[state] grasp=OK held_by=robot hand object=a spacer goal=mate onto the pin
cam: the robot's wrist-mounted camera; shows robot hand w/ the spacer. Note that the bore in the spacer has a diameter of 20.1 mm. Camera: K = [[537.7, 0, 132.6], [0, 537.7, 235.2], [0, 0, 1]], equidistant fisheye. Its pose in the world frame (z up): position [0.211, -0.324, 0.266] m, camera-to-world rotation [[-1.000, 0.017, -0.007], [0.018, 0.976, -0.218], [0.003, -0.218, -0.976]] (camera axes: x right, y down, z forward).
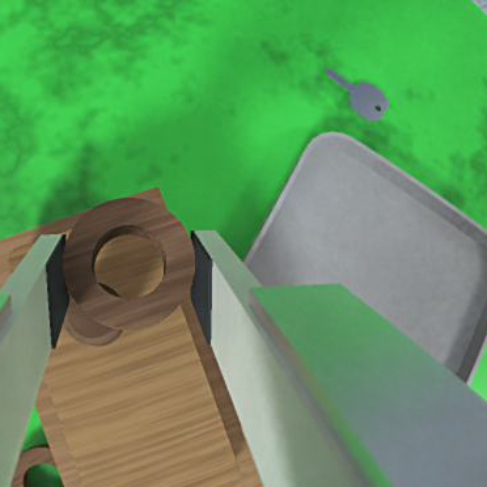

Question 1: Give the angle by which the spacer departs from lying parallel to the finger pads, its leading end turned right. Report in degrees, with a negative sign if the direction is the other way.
0
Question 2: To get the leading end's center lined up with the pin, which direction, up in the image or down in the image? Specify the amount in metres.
Down, 0.0125 m
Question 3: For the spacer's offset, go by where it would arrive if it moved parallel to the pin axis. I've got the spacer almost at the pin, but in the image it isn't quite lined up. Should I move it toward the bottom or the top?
bottom
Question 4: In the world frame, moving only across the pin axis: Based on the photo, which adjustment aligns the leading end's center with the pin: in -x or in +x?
+x
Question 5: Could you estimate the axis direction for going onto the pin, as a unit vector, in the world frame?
[0.00, 0.00, -1.00]
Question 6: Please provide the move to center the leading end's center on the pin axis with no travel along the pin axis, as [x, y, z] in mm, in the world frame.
[11.1, 12.3, 0.0]
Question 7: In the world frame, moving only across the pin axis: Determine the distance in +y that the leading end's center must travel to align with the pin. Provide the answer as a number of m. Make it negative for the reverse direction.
0.0123
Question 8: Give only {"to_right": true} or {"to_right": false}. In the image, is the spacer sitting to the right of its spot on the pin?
{"to_right": true}
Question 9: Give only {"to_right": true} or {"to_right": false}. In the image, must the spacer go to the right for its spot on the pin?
{"to_right": false}
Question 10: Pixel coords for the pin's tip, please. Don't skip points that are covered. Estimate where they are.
(92, 312)
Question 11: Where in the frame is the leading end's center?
(129, 268)
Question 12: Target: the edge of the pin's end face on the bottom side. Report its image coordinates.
(92, 338)
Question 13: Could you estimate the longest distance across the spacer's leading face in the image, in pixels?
123 px
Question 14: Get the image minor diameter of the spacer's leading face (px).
120 px
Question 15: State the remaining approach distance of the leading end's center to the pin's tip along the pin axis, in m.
Can't tell exactly from nearly end-on: probably 0.0000 to 0.0070 m. A side view would help.
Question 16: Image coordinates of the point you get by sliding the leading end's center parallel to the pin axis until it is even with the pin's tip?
(129, 271)
